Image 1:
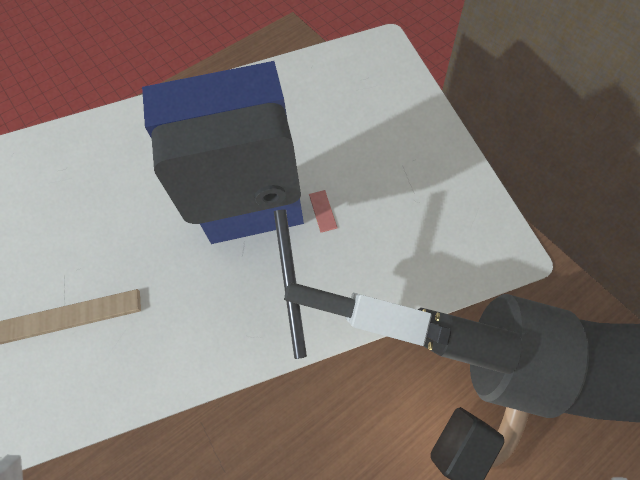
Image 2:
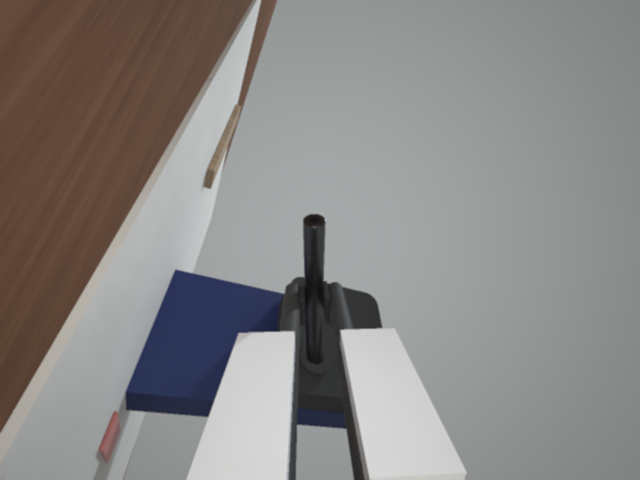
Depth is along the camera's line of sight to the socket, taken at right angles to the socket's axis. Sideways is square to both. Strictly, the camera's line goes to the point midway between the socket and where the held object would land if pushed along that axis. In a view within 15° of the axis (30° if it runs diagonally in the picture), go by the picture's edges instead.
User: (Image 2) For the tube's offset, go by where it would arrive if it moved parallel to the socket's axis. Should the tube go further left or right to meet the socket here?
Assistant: right
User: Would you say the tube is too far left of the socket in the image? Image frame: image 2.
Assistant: Yes
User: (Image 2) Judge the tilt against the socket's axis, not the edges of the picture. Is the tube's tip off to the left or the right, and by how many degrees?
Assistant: The right, 20°
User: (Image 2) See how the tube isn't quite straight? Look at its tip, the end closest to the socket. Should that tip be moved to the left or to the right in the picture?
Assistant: Left
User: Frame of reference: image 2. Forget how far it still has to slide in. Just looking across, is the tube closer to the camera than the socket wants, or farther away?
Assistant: closer
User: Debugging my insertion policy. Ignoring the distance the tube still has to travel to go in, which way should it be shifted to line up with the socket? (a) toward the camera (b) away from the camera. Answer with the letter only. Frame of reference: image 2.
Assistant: b
